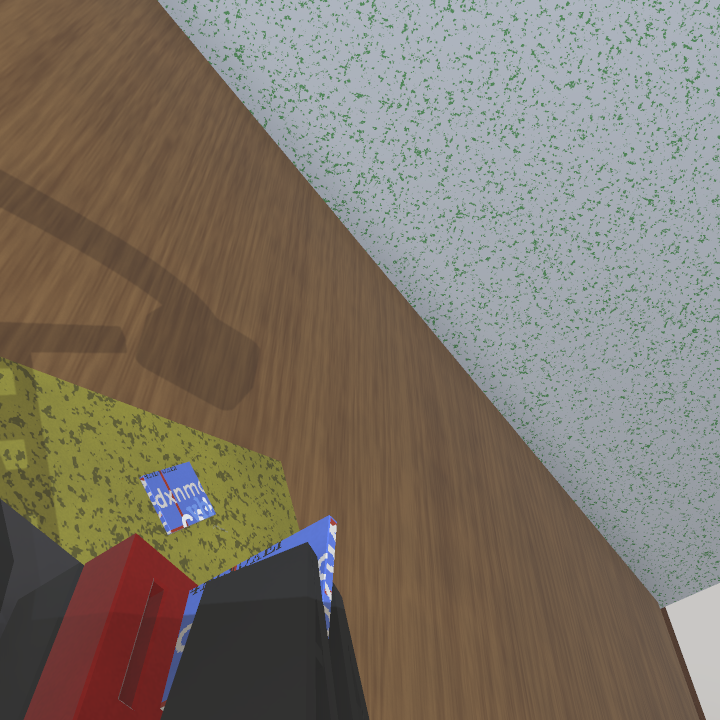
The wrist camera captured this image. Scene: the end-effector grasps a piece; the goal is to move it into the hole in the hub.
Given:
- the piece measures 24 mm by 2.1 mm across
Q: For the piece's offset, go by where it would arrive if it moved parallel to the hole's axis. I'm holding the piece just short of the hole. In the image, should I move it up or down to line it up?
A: up
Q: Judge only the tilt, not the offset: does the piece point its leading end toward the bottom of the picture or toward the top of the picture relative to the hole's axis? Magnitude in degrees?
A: 0°
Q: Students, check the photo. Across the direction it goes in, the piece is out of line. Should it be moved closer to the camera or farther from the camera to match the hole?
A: Closer
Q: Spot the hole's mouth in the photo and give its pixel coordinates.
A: (145, 639)
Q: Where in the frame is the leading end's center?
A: (179, 649)
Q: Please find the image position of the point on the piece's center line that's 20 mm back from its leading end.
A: (270, 602)
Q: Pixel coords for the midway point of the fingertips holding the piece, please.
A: (275, 589)
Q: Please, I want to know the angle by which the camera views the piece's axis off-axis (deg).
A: 51
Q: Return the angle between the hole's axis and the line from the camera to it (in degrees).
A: 50
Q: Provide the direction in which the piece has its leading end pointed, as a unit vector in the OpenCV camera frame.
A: [-0.80, 0.49, 0.34]
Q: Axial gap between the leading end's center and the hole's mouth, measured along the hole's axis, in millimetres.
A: 5 mm
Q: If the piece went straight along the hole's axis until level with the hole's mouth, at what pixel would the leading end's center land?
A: (157, 660)
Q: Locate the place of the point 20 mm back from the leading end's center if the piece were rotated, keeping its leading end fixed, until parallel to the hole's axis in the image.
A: (270, 601)
